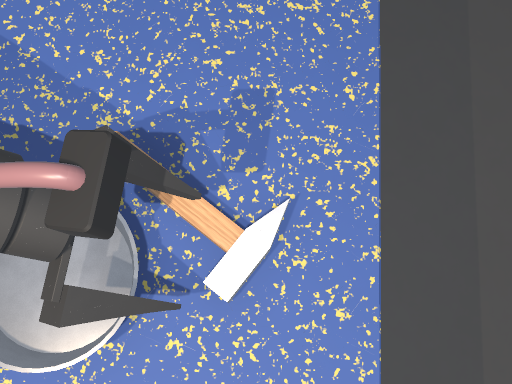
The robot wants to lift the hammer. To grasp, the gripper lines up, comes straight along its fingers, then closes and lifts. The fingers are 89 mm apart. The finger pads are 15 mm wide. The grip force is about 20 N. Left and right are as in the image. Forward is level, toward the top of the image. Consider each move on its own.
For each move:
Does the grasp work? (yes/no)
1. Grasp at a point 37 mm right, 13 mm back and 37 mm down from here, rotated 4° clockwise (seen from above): no
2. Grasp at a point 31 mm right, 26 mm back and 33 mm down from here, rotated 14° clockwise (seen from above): no
